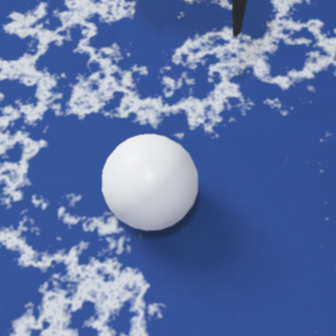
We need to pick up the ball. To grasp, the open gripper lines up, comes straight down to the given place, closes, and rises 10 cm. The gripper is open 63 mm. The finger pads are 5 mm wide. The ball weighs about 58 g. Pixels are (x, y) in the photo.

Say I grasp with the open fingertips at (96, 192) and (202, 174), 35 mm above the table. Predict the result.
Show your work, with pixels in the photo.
Way in: clear.
The fingers overlap it by 22 mm from their tips.
Width at the pads: 54 mm
Once gripped, the pads press on it about 15° from head-on.
Weight: about 58 g
Center of mass: (150, 182), 5 mm horizontally from the middle of where it's gripped
The pads can hold that.
Answer: It's held firmly, and lifts cleanly.
